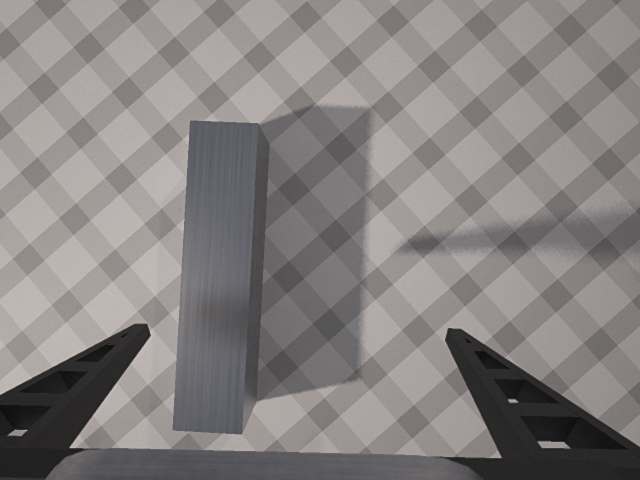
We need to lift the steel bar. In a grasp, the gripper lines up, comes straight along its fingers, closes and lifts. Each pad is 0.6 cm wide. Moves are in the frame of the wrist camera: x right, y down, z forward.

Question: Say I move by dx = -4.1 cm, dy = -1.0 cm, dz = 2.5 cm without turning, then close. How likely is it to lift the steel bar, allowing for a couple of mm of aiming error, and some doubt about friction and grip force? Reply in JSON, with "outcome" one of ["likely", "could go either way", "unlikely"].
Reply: {"outcome": "could go either way"}

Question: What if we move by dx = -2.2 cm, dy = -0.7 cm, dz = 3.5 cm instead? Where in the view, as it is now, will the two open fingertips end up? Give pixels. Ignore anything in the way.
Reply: [149, 291] and [368, 294]

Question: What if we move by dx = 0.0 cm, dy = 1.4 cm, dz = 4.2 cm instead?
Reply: [199, 330] and [408, 334]

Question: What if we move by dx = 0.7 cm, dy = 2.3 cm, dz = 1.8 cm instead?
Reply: [191, 368] and [443, 373]

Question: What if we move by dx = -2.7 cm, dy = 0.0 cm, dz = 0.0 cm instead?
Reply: [76, 329] and [372, 334]

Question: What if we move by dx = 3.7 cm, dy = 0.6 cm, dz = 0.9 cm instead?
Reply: [255, 337] and [528, 341]

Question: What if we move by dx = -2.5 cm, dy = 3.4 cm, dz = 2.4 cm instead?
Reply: [127, 388] and [366, 393]

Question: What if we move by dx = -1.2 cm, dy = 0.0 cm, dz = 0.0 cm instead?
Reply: [116, 330] and [412, 334]
